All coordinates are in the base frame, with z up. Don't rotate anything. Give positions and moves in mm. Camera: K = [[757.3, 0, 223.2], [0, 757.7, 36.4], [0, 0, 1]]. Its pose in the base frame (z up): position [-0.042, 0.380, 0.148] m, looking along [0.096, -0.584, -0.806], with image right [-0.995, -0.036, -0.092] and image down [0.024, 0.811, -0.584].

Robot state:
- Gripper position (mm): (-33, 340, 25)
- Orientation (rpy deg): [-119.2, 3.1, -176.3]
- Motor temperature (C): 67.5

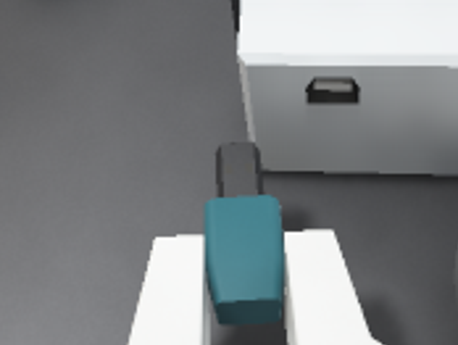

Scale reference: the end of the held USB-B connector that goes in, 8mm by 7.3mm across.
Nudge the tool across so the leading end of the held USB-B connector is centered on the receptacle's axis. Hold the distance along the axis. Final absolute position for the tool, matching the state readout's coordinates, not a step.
(-50, 341, 34)
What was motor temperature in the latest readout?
67.5 C
